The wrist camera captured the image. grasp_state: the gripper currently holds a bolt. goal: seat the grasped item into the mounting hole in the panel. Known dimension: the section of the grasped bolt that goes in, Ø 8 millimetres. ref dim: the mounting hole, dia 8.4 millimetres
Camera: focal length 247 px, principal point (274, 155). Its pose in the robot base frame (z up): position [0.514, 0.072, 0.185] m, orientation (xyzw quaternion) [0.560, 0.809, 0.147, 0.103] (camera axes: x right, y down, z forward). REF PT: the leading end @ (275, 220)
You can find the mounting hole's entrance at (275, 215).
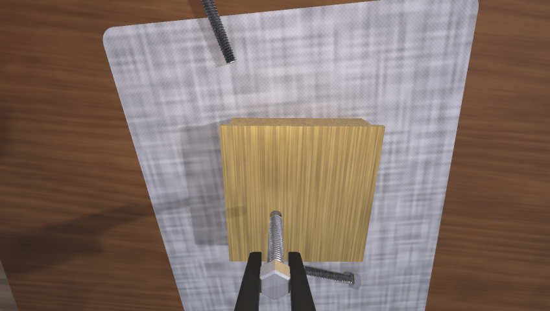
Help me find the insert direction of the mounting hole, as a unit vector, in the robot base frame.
[0.00, 0.00, -1.00]
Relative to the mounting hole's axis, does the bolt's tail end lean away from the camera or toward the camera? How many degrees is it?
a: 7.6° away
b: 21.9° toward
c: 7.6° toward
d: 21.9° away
c
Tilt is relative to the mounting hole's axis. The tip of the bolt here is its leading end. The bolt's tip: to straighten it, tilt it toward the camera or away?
Toward, by 7.6°.
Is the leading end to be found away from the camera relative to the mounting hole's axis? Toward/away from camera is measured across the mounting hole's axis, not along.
No
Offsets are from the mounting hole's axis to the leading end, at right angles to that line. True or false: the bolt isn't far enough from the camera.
True
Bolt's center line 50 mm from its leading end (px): (275, 276)
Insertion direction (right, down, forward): [0.00, -0.35, 0.94]
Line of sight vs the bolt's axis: 27.8°
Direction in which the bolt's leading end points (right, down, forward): [0.01, -0.23, 0.97]
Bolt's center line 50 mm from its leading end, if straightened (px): (276, 288)
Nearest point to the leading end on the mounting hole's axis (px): (275, 234)
